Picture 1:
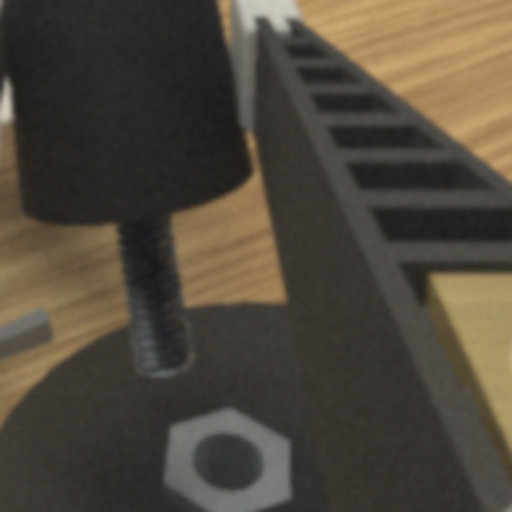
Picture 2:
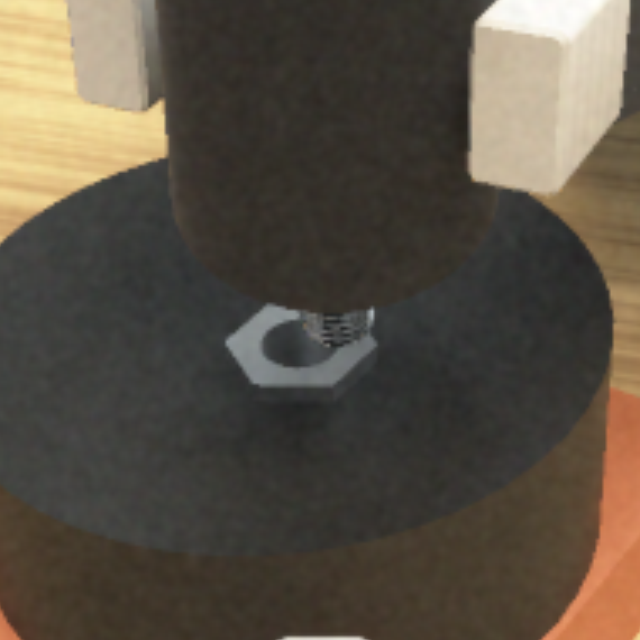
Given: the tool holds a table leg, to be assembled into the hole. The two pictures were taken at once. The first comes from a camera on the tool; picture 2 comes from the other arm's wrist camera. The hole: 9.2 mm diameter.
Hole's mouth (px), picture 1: (227, 460)
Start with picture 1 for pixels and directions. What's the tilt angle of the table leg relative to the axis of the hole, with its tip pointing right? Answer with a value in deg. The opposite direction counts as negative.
10
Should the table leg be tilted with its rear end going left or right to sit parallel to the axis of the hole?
Right
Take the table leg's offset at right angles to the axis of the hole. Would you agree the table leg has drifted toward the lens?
No
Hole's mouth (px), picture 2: (300, 343)
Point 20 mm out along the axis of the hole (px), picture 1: (230, 317)
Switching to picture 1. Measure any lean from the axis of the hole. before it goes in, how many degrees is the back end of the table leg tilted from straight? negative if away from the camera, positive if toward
-14°
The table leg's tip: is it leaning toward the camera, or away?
toward
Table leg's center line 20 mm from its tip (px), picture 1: (141, 208)
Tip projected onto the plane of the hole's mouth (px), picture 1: (164, 429)
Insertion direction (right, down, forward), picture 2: [0.13, 0.77, 0.62]
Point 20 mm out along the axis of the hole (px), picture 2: (288, 199)
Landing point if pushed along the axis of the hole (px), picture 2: (341, 386)
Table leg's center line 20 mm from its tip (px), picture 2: (333, 201)
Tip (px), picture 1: (164, 364)
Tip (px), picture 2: (337, 319)
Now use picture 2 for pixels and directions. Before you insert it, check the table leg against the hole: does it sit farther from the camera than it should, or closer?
Closer
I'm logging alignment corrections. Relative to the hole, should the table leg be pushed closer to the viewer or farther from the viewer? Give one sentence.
It should be pushed farther from the viewer.
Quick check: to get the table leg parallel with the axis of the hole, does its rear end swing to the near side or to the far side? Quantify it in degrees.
Far side, 17 deg
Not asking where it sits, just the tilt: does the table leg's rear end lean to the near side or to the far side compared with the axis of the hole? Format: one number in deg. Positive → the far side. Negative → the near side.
-17
